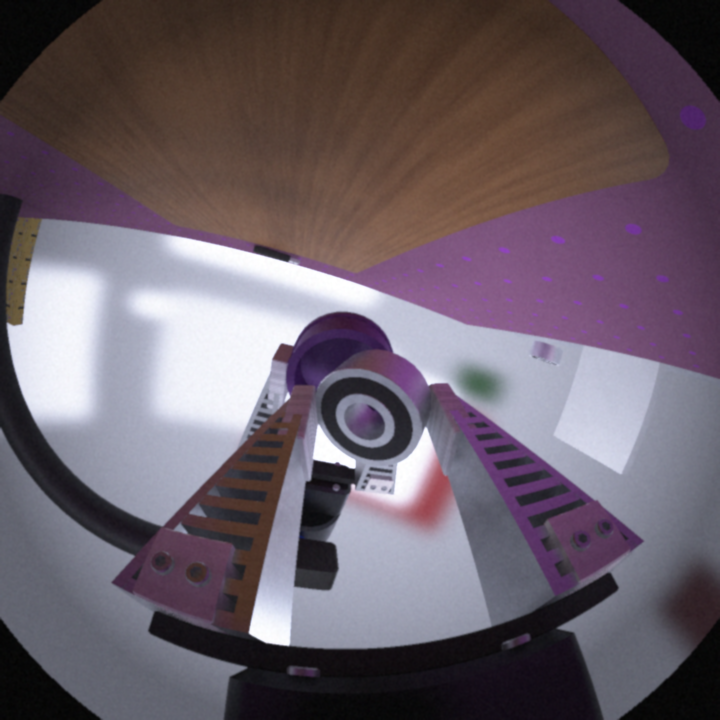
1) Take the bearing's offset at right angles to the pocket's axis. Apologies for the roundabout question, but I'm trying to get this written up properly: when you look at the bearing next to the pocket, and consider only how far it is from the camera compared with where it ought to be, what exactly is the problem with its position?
It's too far from the camera
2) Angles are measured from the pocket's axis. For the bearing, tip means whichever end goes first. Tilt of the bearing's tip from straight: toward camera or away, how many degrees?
Away, 2°
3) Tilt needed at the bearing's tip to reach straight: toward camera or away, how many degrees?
Toward, 2°
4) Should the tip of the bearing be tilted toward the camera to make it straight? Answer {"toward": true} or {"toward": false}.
{"toward": true}
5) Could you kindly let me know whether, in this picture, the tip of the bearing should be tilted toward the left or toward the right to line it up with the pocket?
The tip should be tilted toward the left.
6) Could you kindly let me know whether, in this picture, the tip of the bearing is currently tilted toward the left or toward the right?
The tip is tilted toward the right.
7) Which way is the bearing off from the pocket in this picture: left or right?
right
